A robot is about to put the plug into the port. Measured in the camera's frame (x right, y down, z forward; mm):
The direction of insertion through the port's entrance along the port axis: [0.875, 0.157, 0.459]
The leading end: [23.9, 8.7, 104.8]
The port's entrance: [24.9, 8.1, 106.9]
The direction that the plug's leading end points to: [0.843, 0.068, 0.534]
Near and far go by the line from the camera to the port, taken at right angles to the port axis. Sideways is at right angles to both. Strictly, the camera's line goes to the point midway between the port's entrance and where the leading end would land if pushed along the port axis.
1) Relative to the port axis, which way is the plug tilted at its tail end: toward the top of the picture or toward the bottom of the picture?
down
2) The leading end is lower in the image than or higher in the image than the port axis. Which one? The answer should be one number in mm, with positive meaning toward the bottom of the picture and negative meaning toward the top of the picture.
0.8
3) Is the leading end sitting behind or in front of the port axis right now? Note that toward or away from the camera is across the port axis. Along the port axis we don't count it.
in front
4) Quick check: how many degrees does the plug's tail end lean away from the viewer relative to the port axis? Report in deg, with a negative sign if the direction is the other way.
-5
